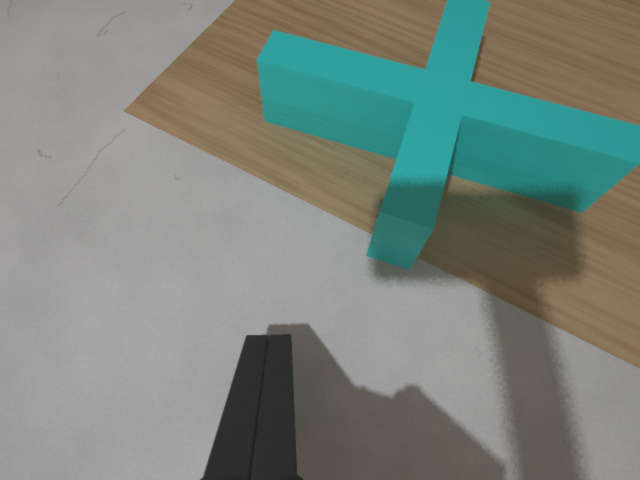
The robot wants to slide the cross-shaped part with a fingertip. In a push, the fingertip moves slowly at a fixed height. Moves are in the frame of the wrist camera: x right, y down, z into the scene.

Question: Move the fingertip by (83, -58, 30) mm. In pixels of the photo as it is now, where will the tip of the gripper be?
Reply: (515, 175)

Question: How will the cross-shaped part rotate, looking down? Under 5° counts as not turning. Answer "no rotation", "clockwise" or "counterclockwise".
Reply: counterclockwise
